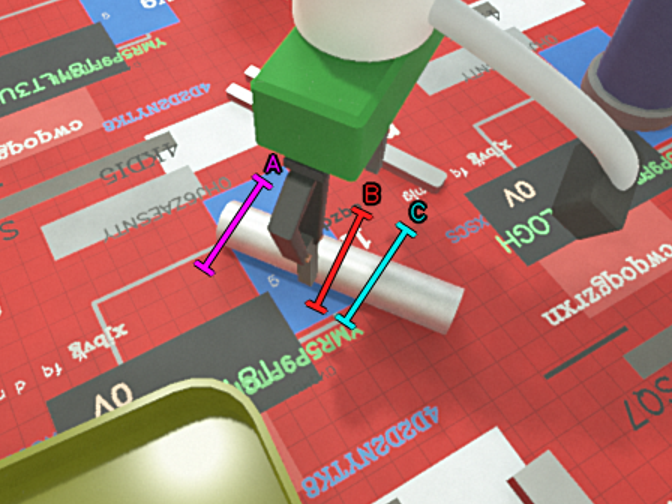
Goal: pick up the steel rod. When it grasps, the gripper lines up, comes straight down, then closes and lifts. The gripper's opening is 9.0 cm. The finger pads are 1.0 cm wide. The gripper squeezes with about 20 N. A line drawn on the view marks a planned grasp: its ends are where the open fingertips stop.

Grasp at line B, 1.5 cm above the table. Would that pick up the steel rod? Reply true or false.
true
